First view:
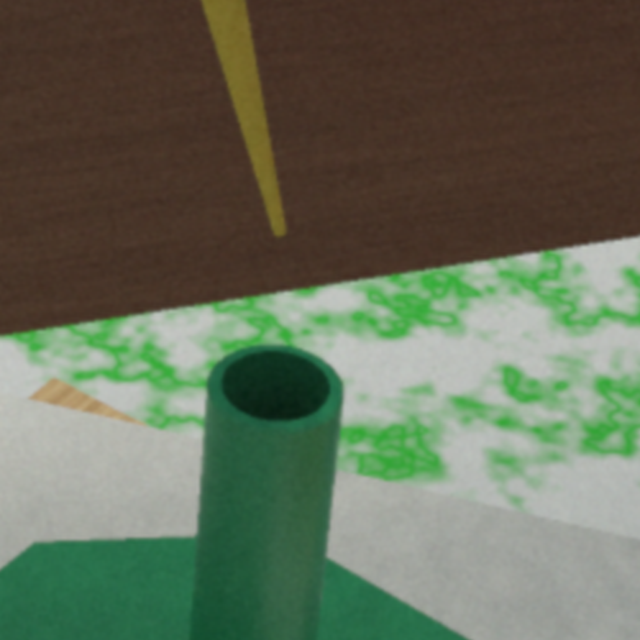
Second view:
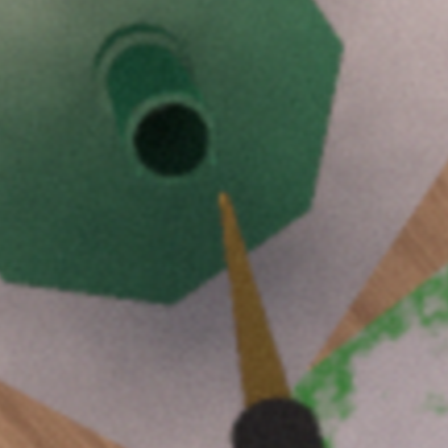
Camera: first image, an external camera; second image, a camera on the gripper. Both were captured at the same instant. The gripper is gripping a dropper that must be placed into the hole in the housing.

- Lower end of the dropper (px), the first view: [280, 232]
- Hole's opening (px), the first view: [275, 385]
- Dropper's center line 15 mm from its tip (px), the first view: [253, 122]
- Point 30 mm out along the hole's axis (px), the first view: [294, 170]
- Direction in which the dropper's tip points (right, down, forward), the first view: [0.28, 0.71, 0.65]
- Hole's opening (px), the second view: [171, 140]
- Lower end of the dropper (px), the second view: [224, 197]
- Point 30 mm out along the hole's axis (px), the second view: [192, 185]
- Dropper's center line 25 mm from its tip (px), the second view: [244, 291]
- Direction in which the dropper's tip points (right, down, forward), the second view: [-0.14, -0.45, 0.88]
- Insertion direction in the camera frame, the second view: [-0.17, -0.21, 0.96]
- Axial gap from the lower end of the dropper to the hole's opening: 26 mm
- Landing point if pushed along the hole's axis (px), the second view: [203, 157]
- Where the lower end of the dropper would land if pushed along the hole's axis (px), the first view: [264, 418]

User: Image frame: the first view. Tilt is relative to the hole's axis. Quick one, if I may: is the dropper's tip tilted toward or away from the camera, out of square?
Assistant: Away

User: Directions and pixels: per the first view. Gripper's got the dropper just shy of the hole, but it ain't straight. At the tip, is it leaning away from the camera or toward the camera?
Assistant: Away

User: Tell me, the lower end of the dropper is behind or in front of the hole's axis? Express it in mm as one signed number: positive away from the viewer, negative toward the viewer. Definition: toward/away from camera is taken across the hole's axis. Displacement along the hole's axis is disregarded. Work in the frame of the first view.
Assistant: -6

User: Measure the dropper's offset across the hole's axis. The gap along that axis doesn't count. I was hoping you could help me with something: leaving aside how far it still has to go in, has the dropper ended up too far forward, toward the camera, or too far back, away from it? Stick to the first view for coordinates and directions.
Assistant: forward

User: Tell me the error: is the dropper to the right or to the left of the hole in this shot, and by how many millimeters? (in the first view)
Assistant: To the left, 1 millimeter

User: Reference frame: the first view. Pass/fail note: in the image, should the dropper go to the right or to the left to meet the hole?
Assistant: To the right

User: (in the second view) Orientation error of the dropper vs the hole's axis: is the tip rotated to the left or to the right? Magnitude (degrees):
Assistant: Right, 1.4°
